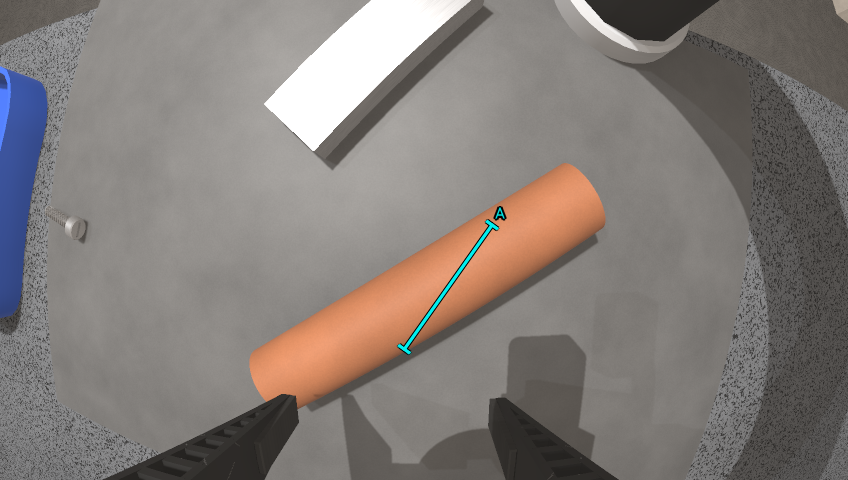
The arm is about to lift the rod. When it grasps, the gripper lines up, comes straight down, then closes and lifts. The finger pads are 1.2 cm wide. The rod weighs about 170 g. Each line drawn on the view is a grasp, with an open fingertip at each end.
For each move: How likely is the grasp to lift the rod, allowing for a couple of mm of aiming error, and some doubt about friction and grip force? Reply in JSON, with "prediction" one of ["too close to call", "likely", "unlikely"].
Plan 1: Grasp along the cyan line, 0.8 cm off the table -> {"prediction": "unlikely"}
